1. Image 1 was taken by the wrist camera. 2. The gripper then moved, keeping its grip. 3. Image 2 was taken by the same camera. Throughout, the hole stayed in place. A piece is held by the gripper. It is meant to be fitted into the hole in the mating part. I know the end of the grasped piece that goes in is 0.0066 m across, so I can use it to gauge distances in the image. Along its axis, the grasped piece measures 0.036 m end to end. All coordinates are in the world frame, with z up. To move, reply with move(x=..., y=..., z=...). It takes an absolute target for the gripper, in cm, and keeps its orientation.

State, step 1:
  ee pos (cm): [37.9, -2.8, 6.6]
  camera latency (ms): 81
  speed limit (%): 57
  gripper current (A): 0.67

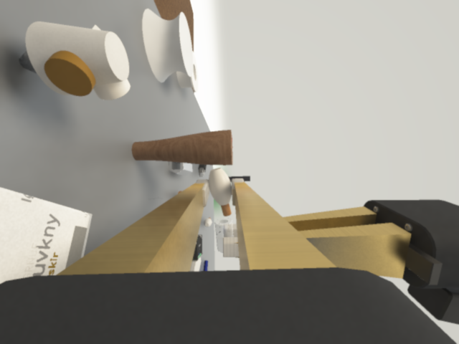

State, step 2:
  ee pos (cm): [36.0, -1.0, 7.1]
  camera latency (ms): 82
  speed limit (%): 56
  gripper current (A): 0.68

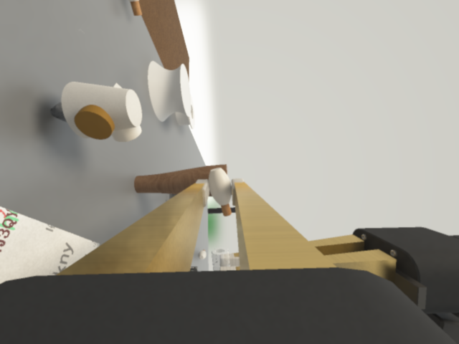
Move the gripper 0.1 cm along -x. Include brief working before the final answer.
Now at [36.0, -1.0, 7.1]
Move by [-0.1, 0.0, 0.0]
x: 36.0 - 0.1 = 35.9
y: -1.0 + 0.0 = -1.0
z: 7.1 + 0.0 = 7.1
So: move(x=35.9, y=-1.0, z=7.1)
